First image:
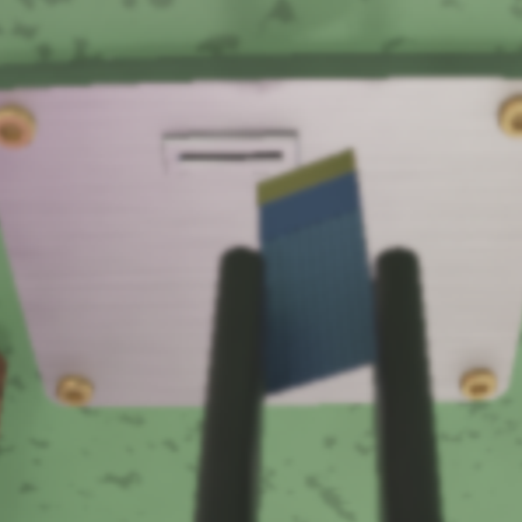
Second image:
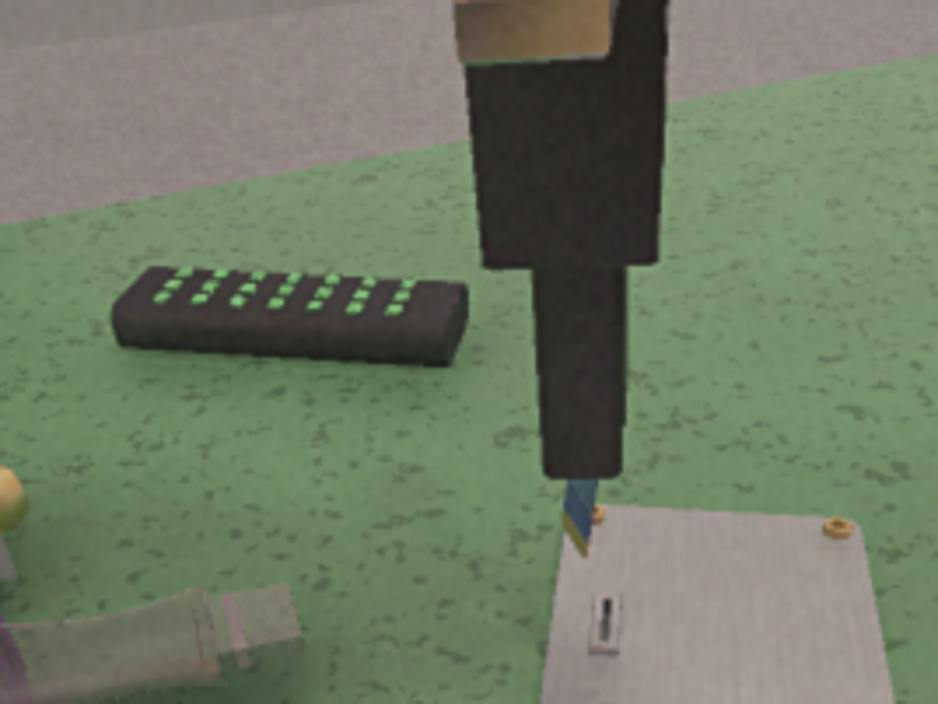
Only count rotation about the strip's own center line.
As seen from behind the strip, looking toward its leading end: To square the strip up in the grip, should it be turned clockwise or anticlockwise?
Clockwise

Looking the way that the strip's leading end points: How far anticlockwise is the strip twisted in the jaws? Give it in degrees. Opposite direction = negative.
24.3

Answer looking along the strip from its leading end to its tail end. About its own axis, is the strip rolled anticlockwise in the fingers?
No
